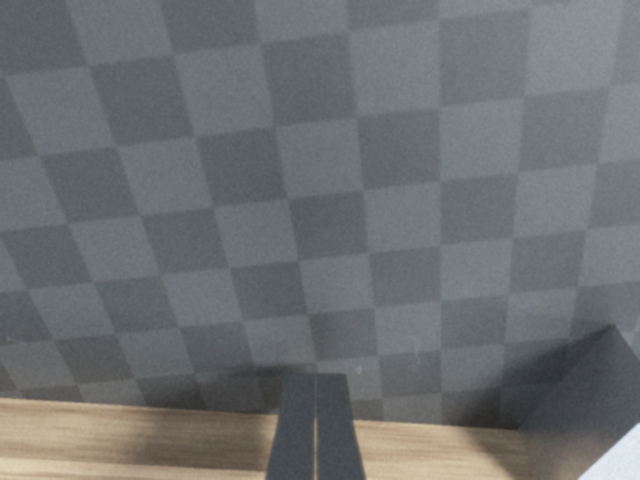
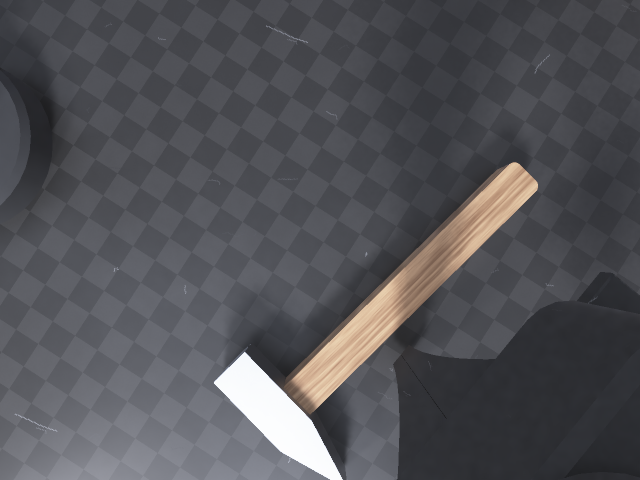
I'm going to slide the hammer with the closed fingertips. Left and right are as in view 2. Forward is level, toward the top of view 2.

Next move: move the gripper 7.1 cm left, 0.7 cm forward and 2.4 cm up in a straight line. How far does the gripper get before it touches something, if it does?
About 1.6 cm
